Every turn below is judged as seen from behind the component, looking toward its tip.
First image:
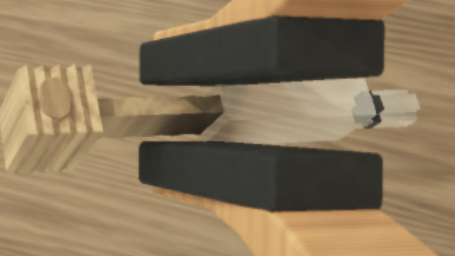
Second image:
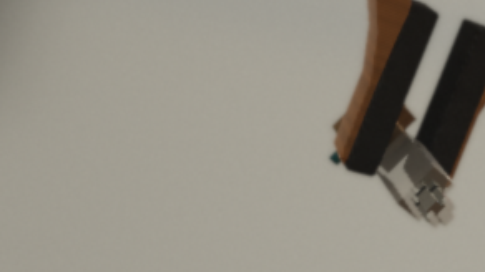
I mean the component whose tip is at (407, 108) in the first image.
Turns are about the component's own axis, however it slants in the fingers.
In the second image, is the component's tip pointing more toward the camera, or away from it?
toward

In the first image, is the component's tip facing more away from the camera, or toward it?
away

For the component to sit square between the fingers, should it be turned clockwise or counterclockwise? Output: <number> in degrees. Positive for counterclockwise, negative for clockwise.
-24.6
